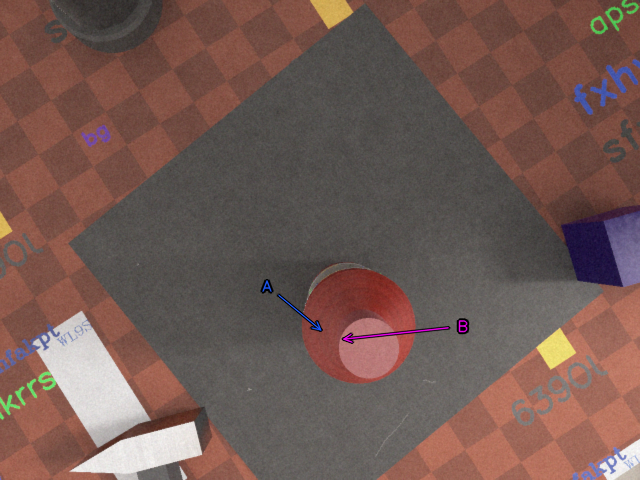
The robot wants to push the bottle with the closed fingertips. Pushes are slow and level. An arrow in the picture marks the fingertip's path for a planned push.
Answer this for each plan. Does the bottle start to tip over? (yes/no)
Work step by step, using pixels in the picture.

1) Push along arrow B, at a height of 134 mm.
Center of mass: (351, 312)
Path: (448, 327) to (343, 339)
The push is 134 mm up, and the edge of the base is 34 mm past the center of mass.
Tipping takes table friction over about 0.3, and most tables have more.
Answer: yes
